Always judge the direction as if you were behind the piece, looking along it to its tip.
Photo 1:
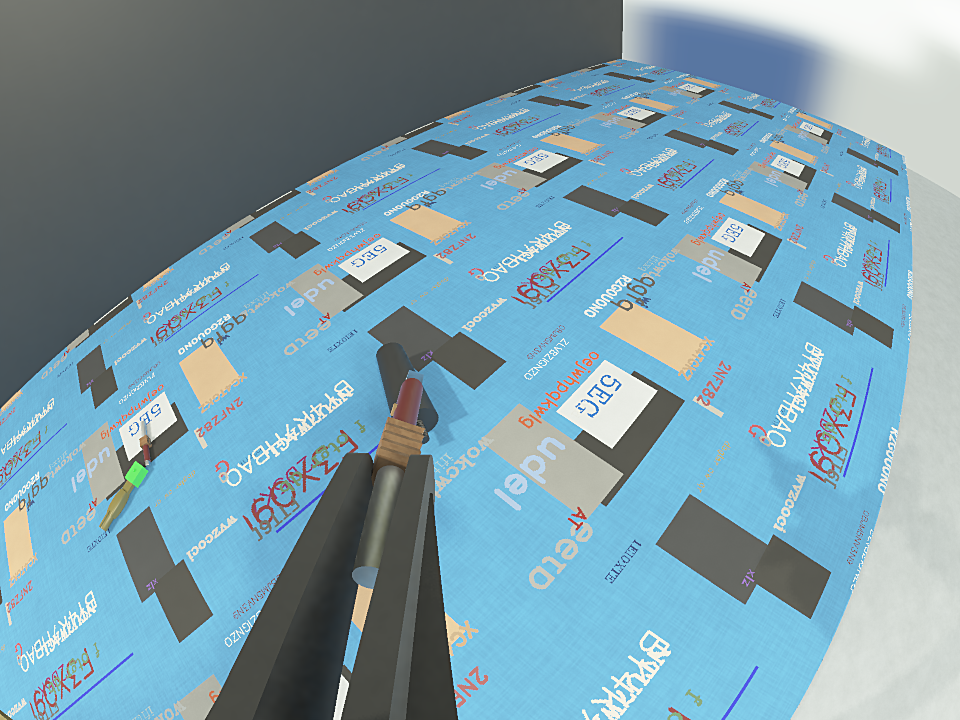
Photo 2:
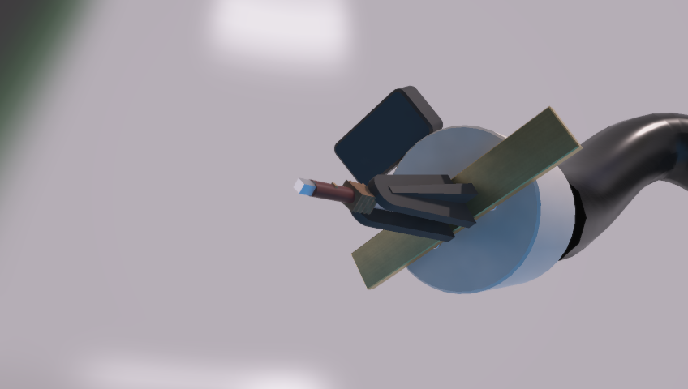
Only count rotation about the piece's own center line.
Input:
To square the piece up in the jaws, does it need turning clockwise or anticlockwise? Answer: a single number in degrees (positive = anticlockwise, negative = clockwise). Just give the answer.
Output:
21
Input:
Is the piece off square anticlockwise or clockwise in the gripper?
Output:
clockwise
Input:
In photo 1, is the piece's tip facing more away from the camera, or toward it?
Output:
away
